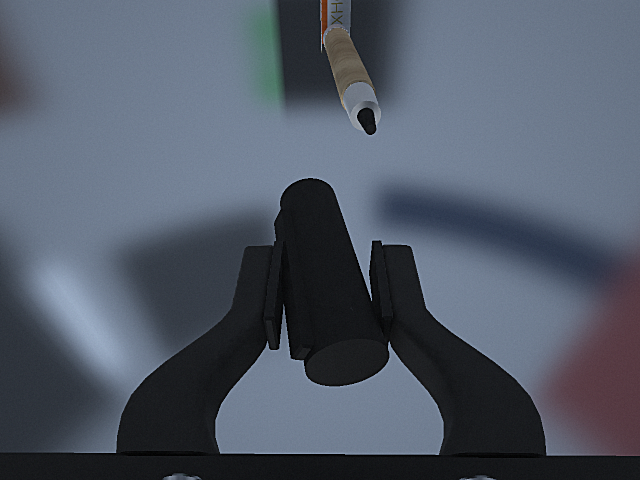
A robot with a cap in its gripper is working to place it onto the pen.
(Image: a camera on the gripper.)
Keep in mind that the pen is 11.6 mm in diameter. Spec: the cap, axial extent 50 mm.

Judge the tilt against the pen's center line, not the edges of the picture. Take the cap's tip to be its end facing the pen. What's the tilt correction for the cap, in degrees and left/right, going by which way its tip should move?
5° right
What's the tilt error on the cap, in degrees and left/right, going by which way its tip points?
5° left
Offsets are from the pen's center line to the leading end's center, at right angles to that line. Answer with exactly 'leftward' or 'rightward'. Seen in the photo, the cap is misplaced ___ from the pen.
leftward
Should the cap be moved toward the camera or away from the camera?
toward the camera
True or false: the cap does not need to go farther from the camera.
True
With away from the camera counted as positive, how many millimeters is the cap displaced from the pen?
2.3 mm
